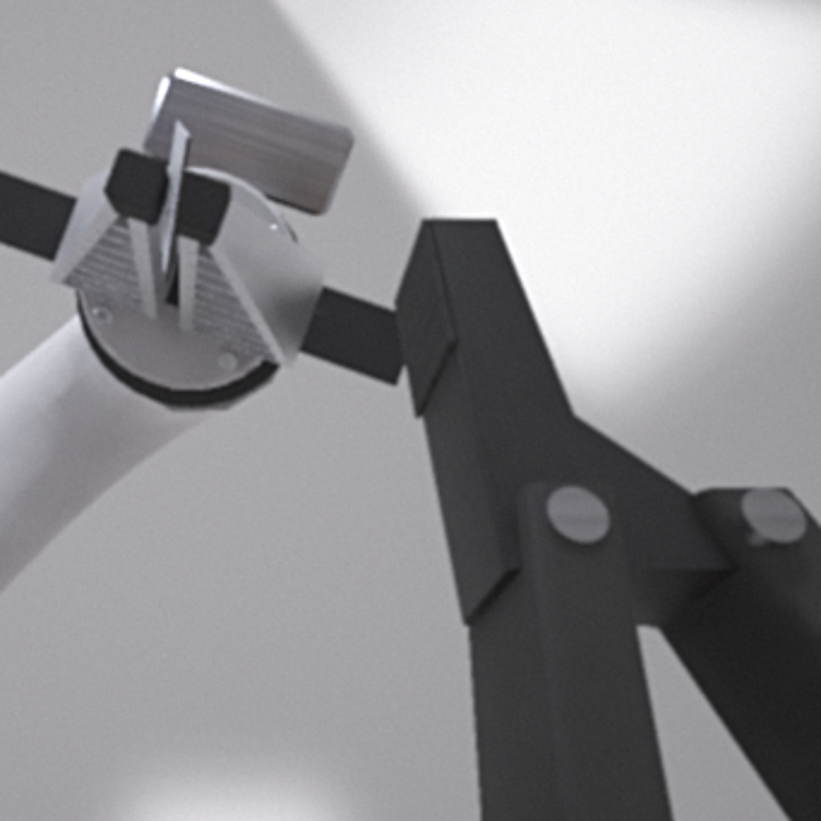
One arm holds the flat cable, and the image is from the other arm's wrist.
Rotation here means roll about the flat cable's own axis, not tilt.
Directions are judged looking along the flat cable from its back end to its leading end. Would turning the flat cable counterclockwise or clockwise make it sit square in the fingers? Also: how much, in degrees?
10 deg counterclockwise
